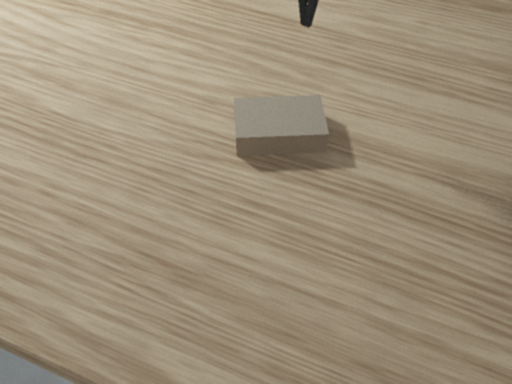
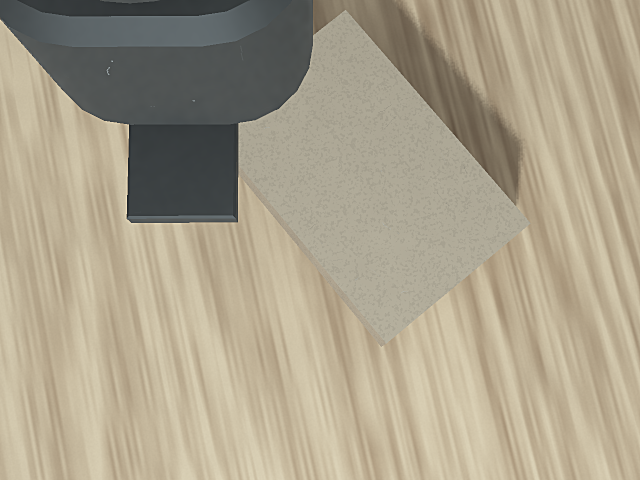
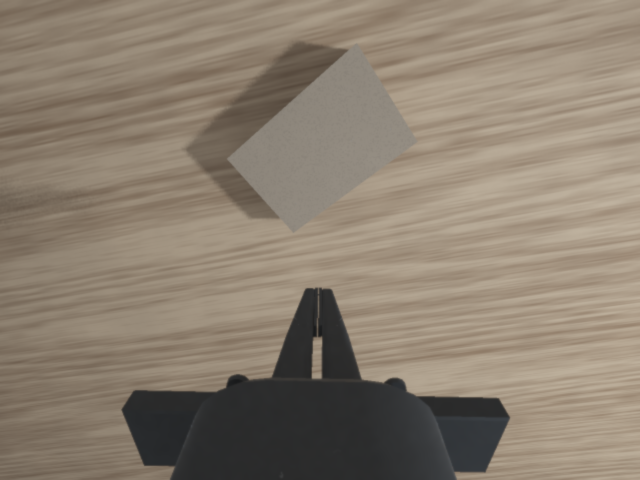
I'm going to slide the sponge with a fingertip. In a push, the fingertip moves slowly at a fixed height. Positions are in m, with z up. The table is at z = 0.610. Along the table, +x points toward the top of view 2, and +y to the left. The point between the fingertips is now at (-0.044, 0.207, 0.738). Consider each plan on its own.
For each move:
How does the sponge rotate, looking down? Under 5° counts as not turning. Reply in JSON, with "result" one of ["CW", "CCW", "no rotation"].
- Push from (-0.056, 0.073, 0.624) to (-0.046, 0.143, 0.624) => {"result": "CW"}
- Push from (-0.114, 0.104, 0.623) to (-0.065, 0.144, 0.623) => {"result": "no rotation"}
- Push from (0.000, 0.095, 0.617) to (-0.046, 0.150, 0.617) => {"result": "CW"}
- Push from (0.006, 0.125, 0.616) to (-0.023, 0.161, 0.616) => {"result": "CCW"}
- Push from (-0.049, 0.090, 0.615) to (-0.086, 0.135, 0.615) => {"result": "CW"}
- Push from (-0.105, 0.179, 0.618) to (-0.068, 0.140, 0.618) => {"result": "CCW"}
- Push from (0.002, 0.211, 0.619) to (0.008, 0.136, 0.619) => {"result": "CW"}
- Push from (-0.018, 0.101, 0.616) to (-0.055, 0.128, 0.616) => {"result": "CW"}
